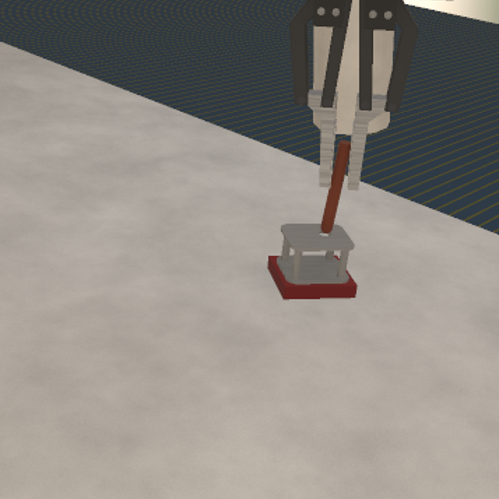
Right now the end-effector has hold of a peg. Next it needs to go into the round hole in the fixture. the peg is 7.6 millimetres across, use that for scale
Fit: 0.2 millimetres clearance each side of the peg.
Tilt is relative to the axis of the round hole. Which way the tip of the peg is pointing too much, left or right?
It points too much to the left.
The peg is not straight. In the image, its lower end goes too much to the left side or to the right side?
left
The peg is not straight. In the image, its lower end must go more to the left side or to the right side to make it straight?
right
